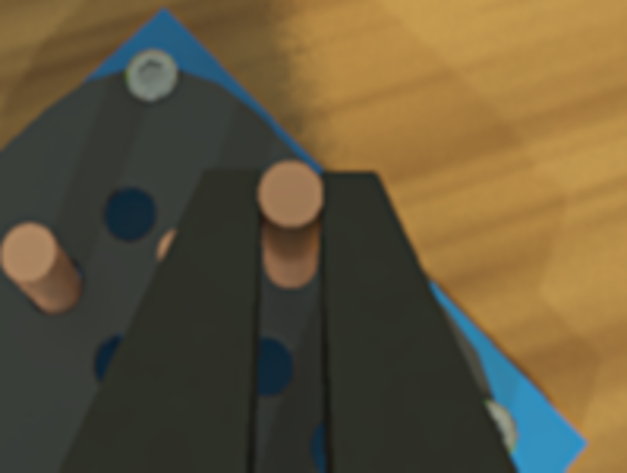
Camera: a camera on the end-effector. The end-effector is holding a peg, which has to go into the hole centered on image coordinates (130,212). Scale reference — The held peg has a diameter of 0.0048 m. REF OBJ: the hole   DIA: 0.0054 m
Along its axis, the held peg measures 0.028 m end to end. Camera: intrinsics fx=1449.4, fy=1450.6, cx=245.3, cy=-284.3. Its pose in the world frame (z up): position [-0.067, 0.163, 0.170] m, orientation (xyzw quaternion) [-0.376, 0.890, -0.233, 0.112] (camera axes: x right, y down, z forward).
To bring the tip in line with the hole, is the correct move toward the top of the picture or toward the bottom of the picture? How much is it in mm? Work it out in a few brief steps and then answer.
Tip at (290, 260), hole at (130, 212)
Gap along the axis ≈ 9.7 mm
Pushed straight in, it lands at (290, 277)
Its miss has a component of 65.2 px toward the bottom of the picture
Scale that way ≈ 10.42 px/mm
Offset = 65.2 / 10.42 = 6.3 mm
So: Up, 6.3 mm
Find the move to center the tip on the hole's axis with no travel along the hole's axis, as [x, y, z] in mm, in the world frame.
[15.8, 7.4, 0.0]
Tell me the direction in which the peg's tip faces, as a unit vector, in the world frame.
[-0.01, 0.00, -1.00]
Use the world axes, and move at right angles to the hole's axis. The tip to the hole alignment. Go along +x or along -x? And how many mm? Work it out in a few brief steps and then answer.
Move right ≈ -16.2 mm, along [-0.69, -0.72, 0.00]
Move toward the bottom of the picture ≈ -6.3 mm, along [-0.72, 0.69, 0.00]
x: -16.2 × -0.69 + -6.3 × -0.72 = 15.7 mm
So: +x, 15.7 mm
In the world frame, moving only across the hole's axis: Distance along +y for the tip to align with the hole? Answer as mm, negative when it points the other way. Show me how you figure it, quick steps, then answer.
Move right ≈ -16.2 mm, along [-0.69, -0.72, 0.00]
Move toward the bottom of the picture ≈ -6.3 mm, along [-0.72, 0.69, 0.00]
y: -16.2 × -0.72 + -6.3 × 0.69 = 7.3 mm
So: 7.3
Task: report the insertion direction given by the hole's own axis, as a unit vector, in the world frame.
[0.00, 0.00, -1.00]
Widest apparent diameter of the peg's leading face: 54 px
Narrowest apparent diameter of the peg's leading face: 51 px
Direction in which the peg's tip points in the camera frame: [0.03, 0.50, 0.86]
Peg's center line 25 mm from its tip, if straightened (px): (291, 205)
